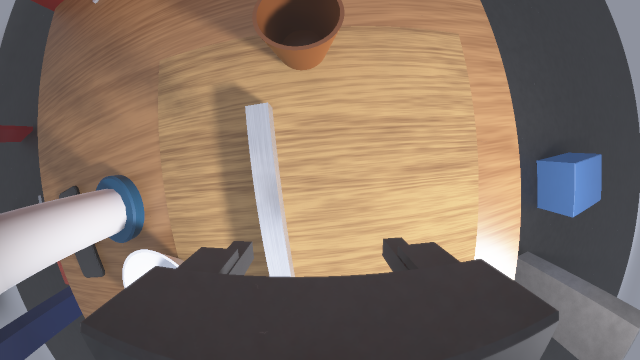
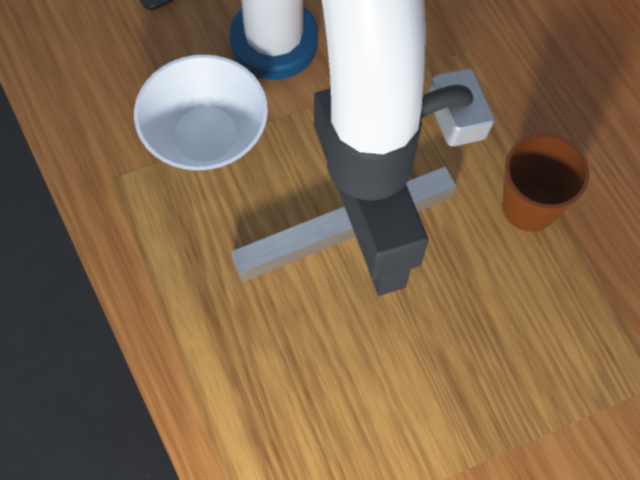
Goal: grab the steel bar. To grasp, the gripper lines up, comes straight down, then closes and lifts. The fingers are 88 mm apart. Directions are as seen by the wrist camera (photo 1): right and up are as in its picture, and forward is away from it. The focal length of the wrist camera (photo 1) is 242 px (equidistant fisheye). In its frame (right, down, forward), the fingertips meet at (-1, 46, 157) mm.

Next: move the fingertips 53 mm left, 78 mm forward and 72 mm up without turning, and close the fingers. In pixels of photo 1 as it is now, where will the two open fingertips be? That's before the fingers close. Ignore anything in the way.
(224, 156) and (309, 153)

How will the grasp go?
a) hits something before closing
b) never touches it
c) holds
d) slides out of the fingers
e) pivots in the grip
e

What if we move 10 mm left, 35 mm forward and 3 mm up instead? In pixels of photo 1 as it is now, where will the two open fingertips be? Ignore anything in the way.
(253, 233) and (360, 232)

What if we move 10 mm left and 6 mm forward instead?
(242, 246) and (366, 244)
